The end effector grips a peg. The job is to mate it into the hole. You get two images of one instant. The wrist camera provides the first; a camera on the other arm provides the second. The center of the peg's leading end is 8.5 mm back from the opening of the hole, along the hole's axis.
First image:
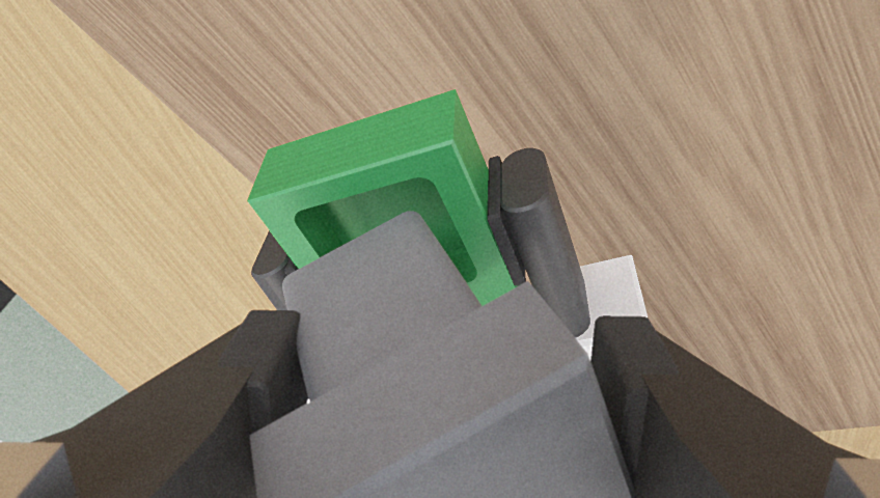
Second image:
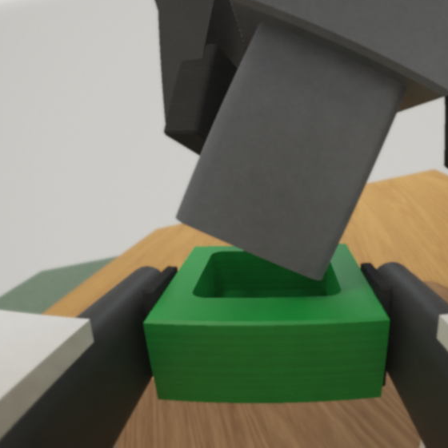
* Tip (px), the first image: (379, 297)
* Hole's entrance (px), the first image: (388, 248)
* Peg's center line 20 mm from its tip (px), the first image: (412, 369)
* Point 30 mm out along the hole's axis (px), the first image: (368, 386)
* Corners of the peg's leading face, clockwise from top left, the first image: (276, 281), (416, 205), (467, 310), (346, 377)
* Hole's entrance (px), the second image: (267, 270)
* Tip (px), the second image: (253, 235)
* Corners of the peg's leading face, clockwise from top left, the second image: (171, 218), (203, 199), (310, 246), (323, 283)
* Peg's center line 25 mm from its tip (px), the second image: (306, 113)
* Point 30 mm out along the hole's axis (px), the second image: (264, 121)
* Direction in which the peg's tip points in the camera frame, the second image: [-0.40, 0.91, 0.12]
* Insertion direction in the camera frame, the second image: [0.02, 0.98, 0.20]
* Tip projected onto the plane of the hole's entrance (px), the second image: (254, 276)
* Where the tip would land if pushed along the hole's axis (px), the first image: (384, 263)
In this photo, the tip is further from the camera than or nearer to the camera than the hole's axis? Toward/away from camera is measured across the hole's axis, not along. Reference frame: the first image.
Further
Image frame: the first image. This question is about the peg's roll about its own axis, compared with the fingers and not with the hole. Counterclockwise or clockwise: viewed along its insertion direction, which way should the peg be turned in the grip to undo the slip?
It should be turned clockwise in the grip.
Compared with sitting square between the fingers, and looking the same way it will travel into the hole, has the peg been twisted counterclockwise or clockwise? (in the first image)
counterclockwise
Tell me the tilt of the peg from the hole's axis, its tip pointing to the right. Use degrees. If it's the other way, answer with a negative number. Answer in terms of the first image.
-19
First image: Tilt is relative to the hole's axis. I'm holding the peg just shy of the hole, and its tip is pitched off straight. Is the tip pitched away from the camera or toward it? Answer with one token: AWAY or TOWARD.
AWAY
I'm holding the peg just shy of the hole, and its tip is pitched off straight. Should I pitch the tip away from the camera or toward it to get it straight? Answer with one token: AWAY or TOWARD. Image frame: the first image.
TOWARD
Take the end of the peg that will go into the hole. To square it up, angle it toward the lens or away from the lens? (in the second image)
Away from the lens
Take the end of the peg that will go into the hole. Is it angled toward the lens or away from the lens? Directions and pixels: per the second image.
Toward the lens
